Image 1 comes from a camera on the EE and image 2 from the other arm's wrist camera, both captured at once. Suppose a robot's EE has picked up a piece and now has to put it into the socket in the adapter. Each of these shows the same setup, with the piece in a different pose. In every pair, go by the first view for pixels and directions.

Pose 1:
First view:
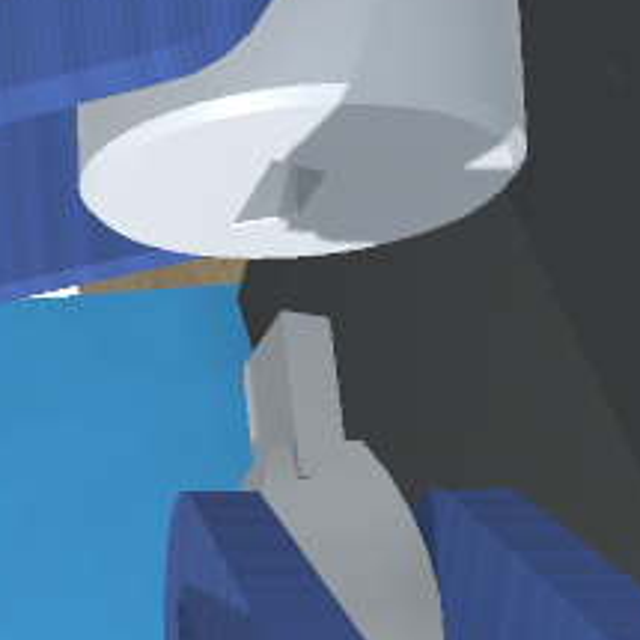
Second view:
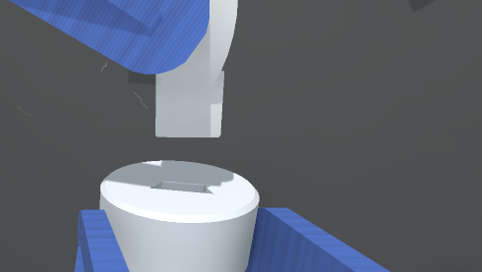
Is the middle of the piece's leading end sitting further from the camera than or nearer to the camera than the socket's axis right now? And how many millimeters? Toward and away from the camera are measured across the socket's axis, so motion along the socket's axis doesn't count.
further, 0.1 mm
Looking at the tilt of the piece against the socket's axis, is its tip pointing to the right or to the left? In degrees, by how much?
left, 4°
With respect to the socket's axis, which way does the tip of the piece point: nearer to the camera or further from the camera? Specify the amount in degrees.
further, 3°

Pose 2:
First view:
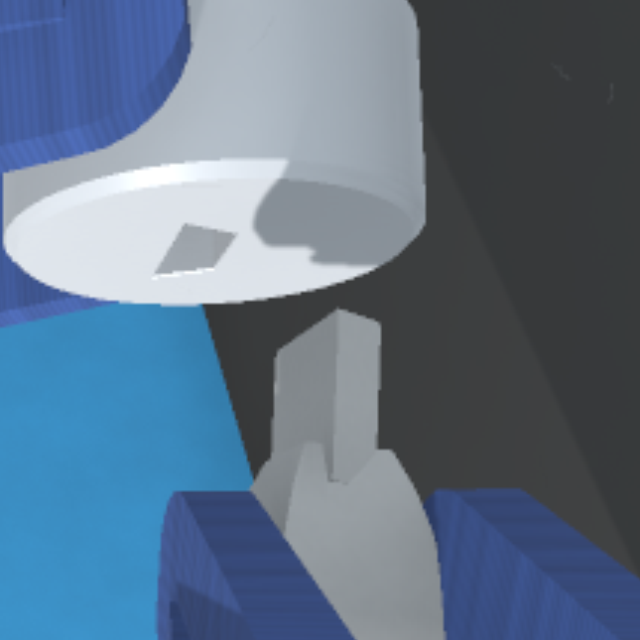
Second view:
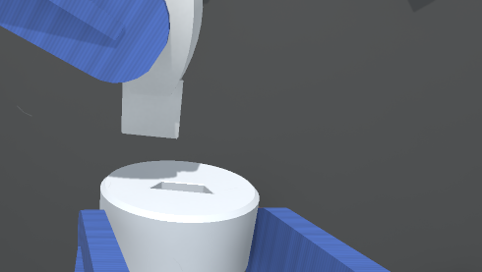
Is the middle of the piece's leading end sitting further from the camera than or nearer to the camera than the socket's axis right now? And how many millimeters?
nearer, 5.6 mm
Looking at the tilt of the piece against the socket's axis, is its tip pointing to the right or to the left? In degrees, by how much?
right, 4°
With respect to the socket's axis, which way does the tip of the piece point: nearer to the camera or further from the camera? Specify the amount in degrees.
further, 1°

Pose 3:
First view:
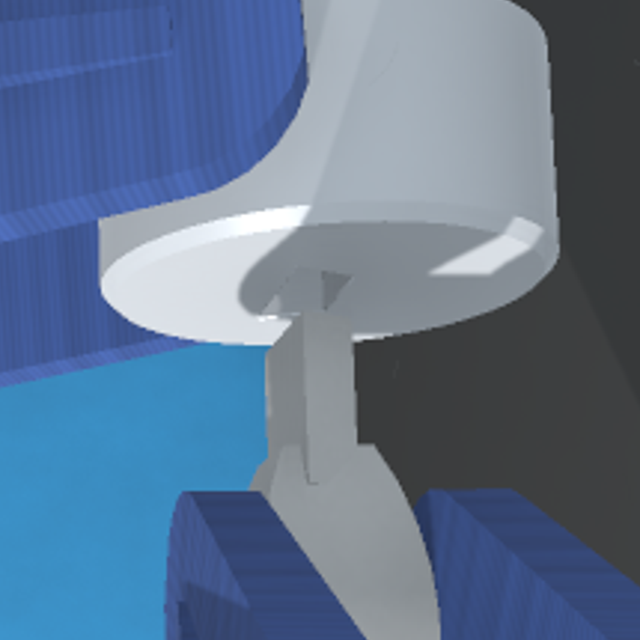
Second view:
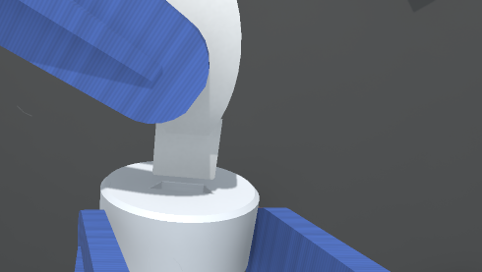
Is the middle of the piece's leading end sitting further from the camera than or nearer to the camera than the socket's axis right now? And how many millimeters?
0.0 mm
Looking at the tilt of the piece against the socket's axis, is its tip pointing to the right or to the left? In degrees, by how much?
0°
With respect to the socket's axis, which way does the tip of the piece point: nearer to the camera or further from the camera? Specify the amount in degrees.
0°

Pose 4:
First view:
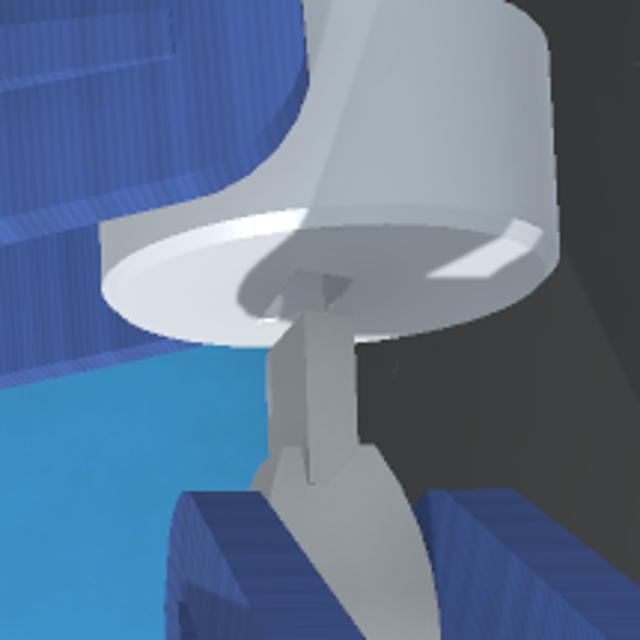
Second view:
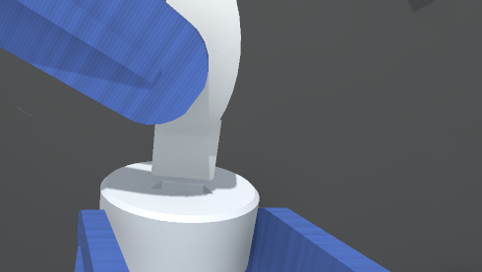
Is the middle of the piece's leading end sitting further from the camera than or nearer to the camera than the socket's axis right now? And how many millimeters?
nearer, 0.2 mm
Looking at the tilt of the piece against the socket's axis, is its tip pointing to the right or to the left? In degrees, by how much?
0°
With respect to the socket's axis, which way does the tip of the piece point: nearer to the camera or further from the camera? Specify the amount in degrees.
0°

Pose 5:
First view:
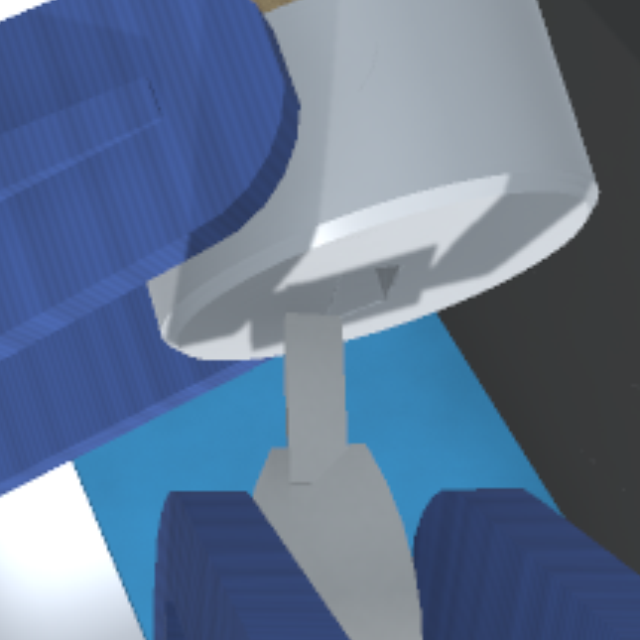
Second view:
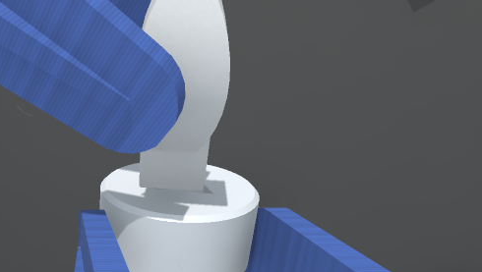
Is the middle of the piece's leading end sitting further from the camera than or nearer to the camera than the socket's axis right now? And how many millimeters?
nearer, 3.0 mm
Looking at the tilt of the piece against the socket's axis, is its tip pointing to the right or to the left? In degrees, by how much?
right, 13°
